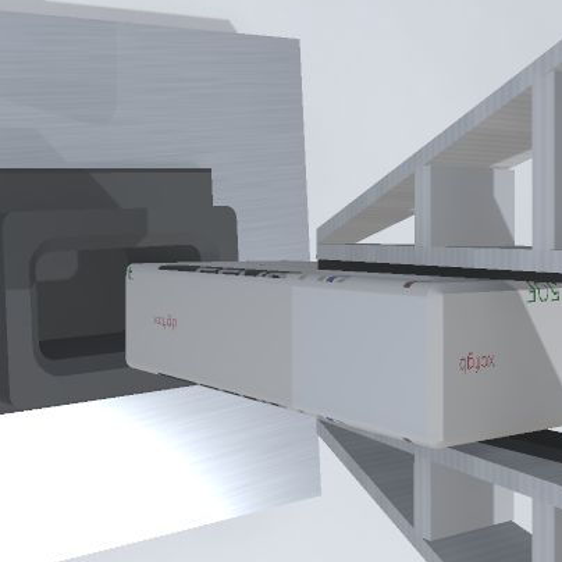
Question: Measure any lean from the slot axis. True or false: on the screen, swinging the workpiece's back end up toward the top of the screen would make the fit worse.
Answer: False
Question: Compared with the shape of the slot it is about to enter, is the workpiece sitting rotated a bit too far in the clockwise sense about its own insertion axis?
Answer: Yes
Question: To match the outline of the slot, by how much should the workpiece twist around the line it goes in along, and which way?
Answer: Anticlockwise, 2.1°.
